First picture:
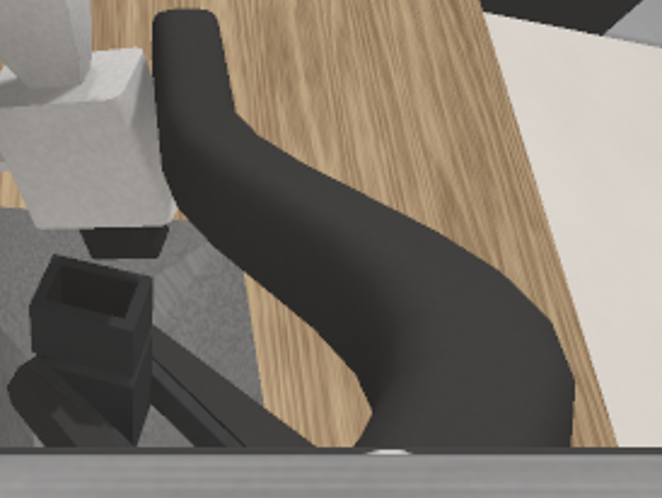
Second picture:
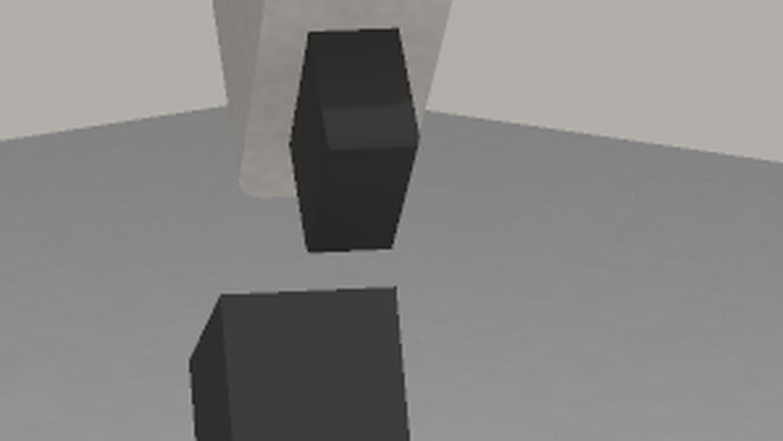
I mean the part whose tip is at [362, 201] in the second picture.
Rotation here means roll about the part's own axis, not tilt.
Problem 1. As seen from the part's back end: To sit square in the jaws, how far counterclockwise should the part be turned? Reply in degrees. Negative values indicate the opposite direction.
21

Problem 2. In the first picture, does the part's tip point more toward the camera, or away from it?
away
